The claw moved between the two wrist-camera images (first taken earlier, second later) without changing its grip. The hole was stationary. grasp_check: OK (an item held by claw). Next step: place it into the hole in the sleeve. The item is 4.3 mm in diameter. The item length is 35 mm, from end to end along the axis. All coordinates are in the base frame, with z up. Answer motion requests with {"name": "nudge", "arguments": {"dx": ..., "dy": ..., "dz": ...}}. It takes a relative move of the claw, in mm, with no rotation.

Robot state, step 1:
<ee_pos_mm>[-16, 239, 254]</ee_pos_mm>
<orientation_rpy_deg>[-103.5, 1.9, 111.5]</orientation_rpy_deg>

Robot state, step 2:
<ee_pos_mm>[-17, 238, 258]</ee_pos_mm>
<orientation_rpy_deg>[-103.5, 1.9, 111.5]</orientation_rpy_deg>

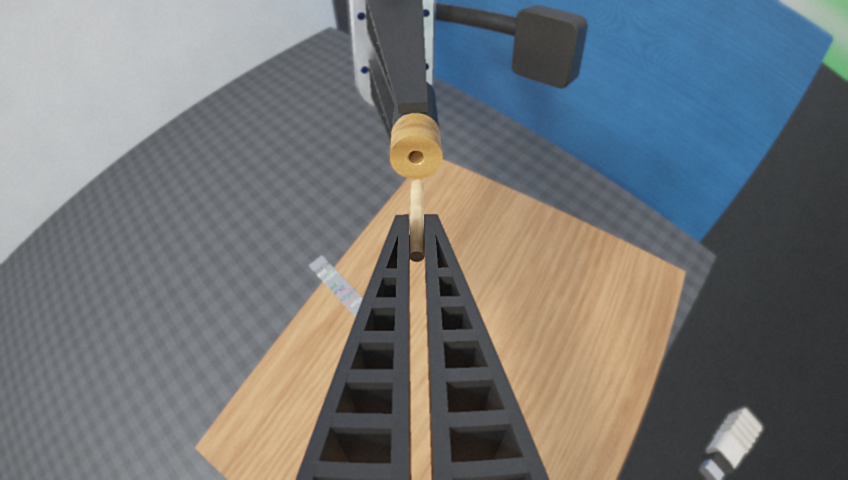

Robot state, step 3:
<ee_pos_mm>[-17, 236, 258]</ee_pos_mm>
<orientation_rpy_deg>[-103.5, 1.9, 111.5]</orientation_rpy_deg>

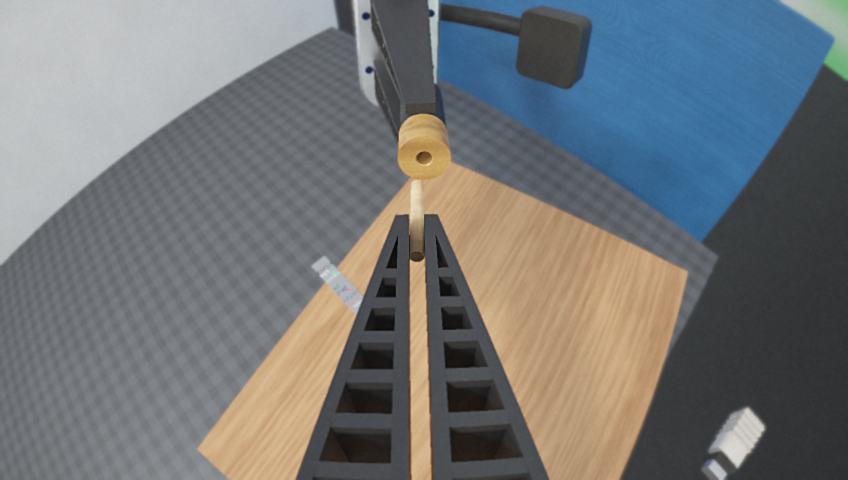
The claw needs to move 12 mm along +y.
{"name": "nudge", "arguments": {"dx": 0, "dy": 12, "dz": 0}}
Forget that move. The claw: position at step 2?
[-17, 238, 258]
